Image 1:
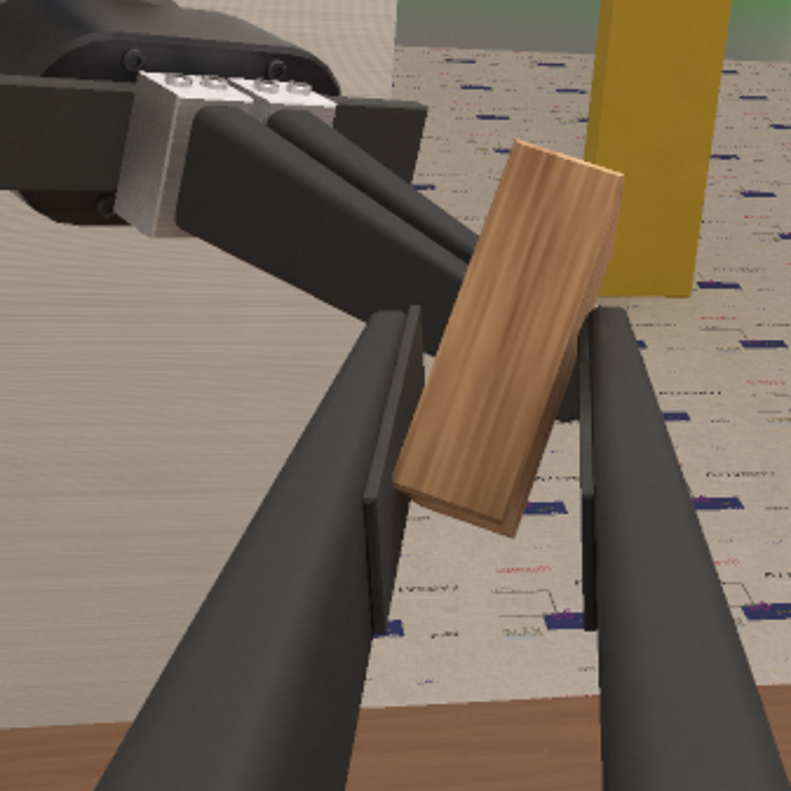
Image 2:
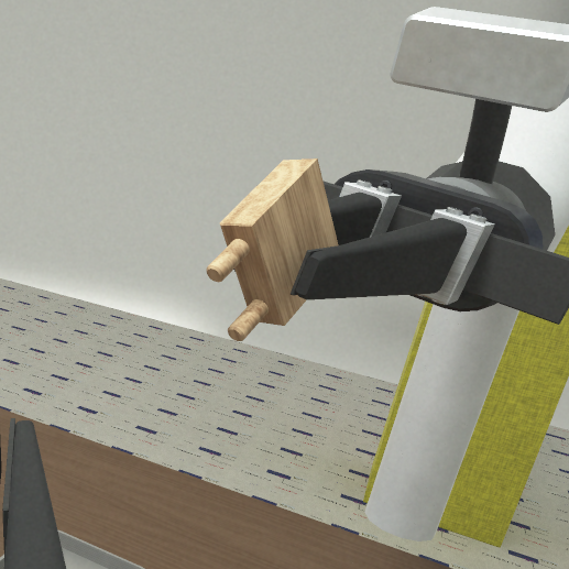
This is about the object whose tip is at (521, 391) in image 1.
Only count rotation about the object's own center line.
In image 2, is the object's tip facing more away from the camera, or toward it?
Toward
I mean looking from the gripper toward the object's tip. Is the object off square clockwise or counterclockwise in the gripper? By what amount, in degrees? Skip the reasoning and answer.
Clockwise, 20°
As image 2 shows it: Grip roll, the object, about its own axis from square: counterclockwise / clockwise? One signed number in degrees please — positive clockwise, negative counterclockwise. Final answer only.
-20
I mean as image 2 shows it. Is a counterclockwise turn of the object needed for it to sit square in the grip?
No
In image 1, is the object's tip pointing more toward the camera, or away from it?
Away
